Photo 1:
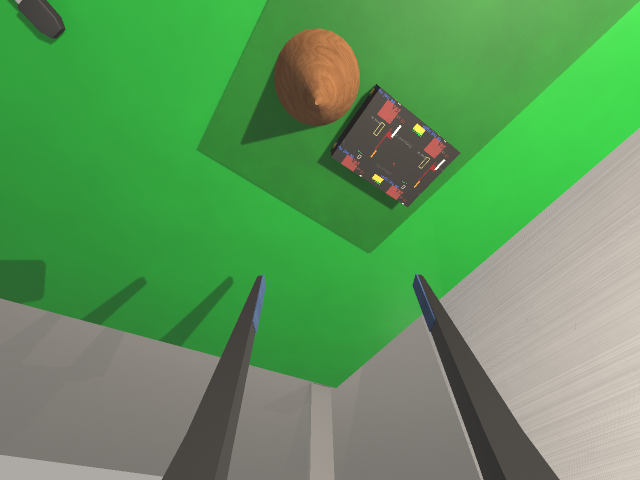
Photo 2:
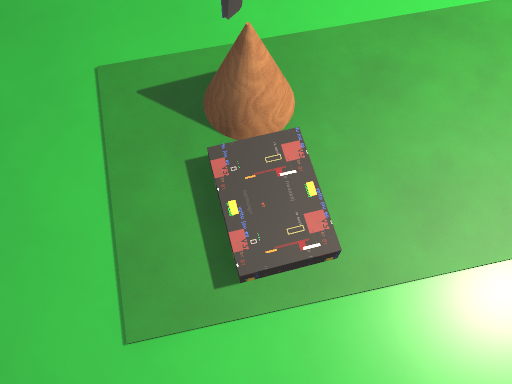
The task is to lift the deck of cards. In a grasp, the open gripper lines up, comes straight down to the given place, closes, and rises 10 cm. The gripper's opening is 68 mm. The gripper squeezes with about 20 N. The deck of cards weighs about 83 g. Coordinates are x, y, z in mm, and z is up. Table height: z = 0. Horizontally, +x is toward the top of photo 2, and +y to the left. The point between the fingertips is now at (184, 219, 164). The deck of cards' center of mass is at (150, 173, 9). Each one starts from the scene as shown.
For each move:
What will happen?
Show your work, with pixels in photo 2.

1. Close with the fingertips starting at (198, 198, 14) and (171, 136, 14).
Open fingertips: (233, 133) and (327, 169)
Their height above the table: 14 mm
Way in: clear.
The fingers overlap it by 4 mm from their tips.
They meet a corner or a slope.
That's too steep for friction to hold.
Answer: It slips out as the fingers close.

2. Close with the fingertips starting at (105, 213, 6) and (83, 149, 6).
Open fingertips: (207, 269) and (312, 304)
Their height above the table: 6 mm
Way in: clear.
The fingers overlap it by 12 mm from their tips.
They meet a corner or a slope.
That's too steep for friction to hold.
Answer: It slips out as the fingers close.
